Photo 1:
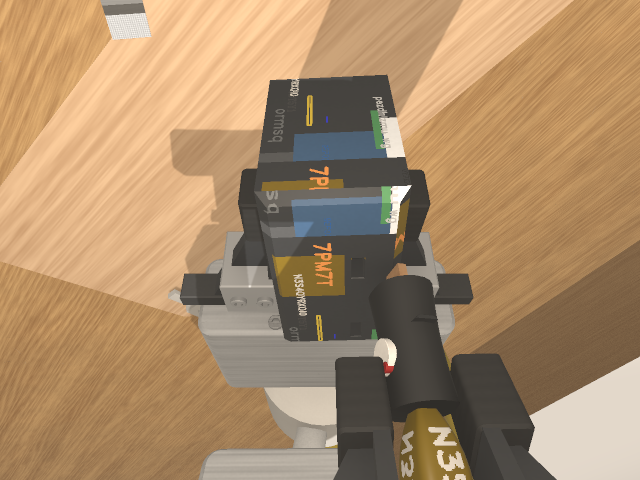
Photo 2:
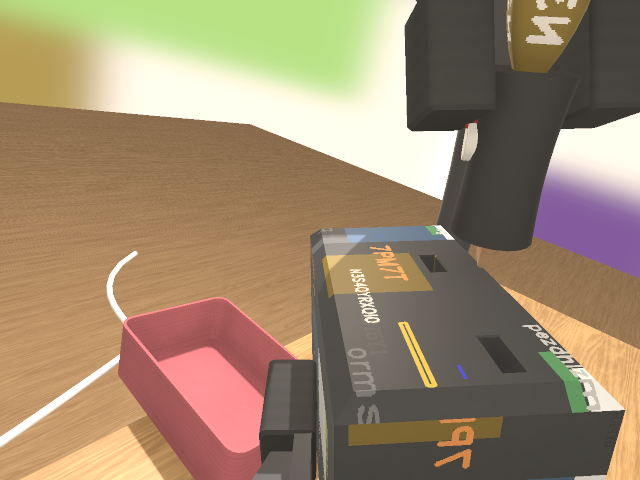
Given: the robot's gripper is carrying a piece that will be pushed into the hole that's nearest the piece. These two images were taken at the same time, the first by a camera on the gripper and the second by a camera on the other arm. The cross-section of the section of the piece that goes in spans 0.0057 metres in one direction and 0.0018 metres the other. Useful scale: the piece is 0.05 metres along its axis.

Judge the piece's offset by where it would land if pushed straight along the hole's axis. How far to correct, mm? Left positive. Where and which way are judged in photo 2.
7.4 mm
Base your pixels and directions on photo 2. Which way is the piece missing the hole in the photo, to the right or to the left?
It's missing it to the right.
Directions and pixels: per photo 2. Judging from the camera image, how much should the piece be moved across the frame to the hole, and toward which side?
7.4 mm toward the left
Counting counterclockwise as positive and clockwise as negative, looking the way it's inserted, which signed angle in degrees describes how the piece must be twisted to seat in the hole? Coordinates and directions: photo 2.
19.3°
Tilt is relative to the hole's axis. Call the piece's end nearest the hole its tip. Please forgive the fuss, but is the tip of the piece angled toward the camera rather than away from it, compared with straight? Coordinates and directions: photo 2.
No
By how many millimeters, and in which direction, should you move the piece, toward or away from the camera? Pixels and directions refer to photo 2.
2.5 mm toward the camera
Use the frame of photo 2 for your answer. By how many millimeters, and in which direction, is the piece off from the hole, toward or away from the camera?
2.5 mm away from the camera
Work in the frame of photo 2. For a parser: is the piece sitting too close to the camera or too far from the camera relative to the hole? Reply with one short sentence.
It is too far from the camera.
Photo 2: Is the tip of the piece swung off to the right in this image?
No.
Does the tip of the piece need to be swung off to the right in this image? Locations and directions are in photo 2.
Yes.
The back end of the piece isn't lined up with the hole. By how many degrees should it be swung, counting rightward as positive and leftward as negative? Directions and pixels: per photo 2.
-5.2°
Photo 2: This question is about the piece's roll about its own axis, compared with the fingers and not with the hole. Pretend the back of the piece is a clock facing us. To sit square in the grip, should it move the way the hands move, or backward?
It should move backward, 19.4°.
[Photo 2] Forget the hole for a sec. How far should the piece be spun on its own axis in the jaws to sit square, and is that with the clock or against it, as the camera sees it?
19.4 degrees against the clock
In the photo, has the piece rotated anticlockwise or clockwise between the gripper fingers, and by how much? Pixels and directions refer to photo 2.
It has rotated 19.4° clockwise between the fingers.
